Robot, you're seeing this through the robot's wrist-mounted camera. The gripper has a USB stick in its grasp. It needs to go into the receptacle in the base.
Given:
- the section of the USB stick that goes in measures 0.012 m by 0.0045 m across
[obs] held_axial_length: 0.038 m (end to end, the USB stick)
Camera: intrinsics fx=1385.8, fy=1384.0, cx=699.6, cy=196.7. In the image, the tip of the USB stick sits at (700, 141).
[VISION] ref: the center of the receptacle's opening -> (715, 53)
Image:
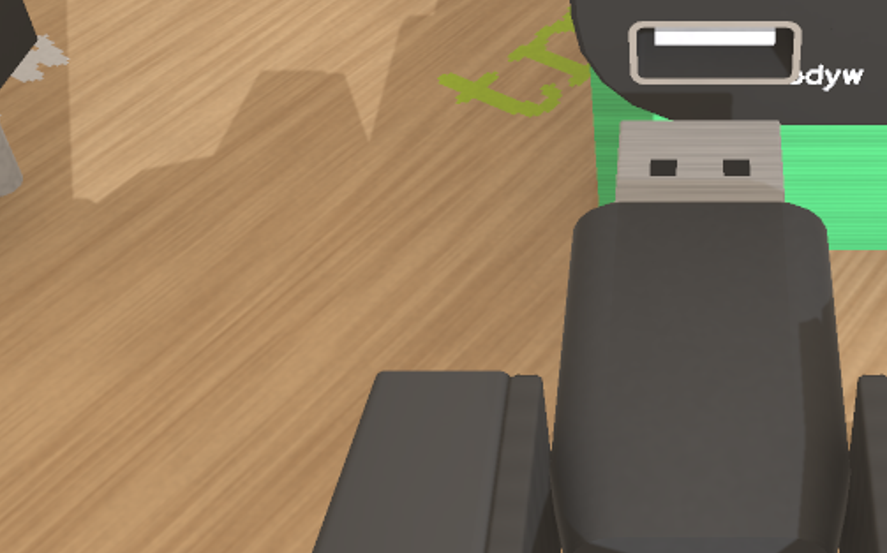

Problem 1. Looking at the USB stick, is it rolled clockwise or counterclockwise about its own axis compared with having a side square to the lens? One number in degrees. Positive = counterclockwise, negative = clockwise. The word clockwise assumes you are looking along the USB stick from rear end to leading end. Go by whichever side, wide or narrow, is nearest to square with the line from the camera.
0

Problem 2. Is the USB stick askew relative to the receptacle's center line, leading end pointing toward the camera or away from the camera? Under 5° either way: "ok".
ok

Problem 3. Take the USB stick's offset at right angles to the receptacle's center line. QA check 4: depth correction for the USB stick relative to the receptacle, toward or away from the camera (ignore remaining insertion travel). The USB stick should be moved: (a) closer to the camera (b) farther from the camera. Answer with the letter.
a

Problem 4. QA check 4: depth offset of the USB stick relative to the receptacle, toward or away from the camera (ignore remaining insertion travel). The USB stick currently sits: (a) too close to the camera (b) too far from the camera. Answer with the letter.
b
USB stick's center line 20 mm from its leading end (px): (700, 337)
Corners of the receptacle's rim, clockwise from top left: (635, 27), (794, 27), (791, 78), (637, 78)
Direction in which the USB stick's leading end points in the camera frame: [0.00, -0.67, 0.74]
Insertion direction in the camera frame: [0.00, -0.67, 0.75]
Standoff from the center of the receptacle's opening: 9 mm
